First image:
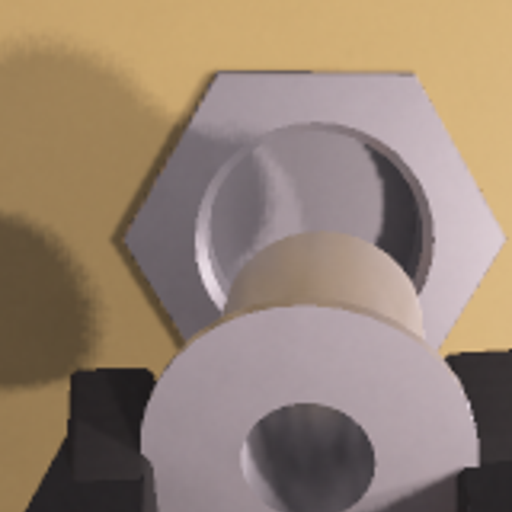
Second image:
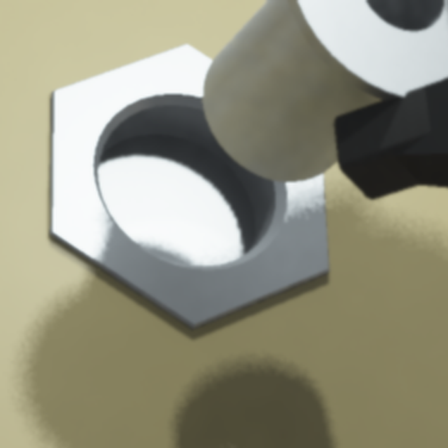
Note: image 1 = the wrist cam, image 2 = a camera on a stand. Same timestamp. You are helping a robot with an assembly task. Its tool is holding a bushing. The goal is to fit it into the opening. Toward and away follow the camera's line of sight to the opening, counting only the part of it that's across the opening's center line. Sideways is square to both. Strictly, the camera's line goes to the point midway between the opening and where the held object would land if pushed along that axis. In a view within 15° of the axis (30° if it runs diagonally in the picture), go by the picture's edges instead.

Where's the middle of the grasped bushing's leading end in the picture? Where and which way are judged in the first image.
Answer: [322, 325]

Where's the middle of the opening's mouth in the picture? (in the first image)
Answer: [315, 241]

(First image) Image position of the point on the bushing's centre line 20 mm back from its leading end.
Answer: [314, 400]

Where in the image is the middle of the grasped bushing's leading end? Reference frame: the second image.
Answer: [275, 109]

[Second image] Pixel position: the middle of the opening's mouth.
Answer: [190, 179]

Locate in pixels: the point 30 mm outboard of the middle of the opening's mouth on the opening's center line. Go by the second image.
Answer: [262, 70]

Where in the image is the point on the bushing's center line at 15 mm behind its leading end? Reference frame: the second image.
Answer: [328, 58]

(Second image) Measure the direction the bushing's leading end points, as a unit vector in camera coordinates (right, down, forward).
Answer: [-0.27, 0.30, 0.91]

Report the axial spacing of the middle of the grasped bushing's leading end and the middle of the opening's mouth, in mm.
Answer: 21 mm

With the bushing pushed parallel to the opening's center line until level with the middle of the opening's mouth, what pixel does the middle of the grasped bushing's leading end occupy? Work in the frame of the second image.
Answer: [224, 182]

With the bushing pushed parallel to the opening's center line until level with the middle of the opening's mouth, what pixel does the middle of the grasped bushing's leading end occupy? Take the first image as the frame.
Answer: [317, 281]

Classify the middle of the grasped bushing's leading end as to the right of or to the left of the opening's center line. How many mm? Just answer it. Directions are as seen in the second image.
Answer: right, 5 mm

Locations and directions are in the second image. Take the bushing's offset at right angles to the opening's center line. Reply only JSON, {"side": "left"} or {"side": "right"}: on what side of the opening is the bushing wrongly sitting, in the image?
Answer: {"side": "right"}

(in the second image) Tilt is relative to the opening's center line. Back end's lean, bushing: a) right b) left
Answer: a

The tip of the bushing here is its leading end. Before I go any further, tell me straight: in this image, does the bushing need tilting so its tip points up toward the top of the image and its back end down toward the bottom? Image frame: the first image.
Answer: No

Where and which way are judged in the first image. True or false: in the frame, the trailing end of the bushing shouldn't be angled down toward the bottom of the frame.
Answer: True

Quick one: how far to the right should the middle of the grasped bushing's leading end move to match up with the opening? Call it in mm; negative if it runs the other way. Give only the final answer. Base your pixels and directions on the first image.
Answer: 0
